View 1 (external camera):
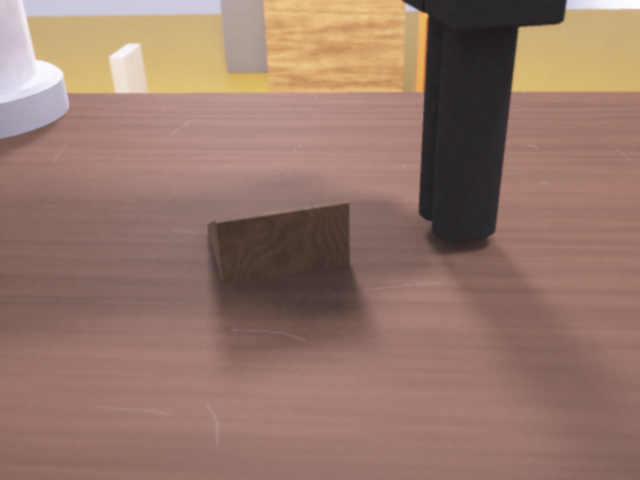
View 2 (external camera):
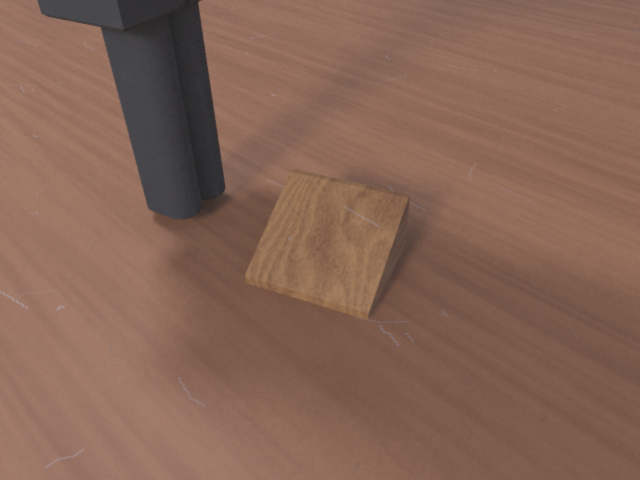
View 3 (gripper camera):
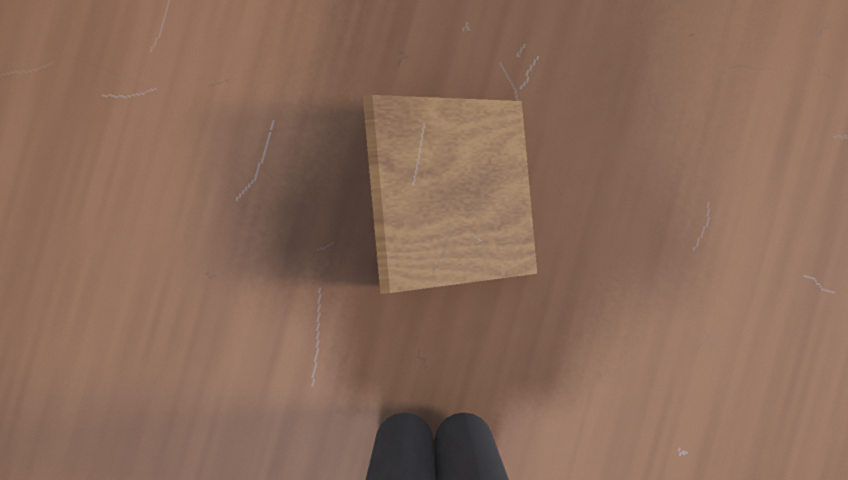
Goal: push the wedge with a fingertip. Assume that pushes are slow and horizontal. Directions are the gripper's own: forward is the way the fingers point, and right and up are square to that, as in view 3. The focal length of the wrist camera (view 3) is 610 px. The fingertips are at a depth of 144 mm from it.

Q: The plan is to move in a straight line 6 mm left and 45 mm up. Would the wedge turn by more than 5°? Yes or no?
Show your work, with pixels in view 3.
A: The push goes from (434, 457) to (407, 264).
In view 3, it goes mostly up.
The center of mass is at (435, 194).
The push's line passes left of the center of mass.
Pushing up, left of the center of mass, turns it clockwise.
Answer: Yes
